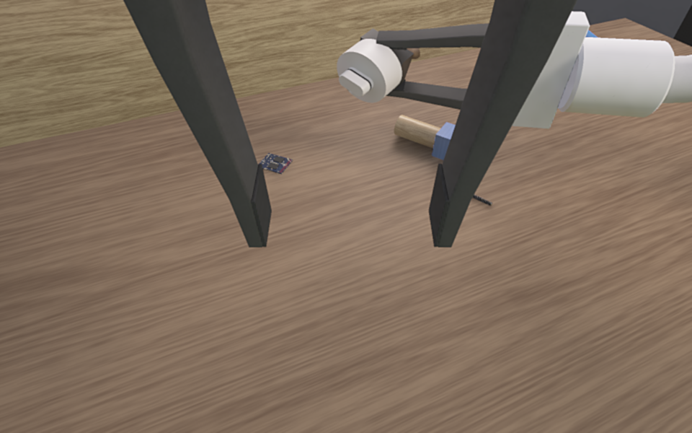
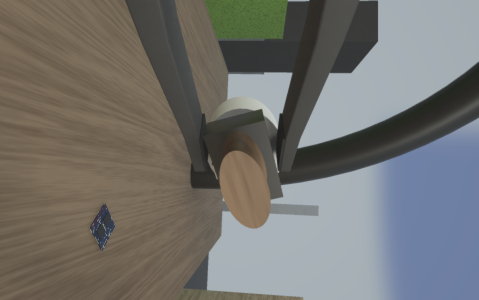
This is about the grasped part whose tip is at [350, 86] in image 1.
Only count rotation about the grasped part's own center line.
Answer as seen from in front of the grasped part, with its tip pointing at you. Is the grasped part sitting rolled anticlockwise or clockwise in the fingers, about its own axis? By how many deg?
Clockwise, 15°
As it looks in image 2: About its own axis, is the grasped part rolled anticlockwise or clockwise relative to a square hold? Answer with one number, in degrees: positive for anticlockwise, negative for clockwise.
15
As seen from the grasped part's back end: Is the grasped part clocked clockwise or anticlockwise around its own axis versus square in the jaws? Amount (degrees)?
Anticlockwise, 15°
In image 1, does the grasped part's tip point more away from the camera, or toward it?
Toward
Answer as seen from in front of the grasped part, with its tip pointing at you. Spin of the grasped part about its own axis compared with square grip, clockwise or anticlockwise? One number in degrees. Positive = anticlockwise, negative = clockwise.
-15
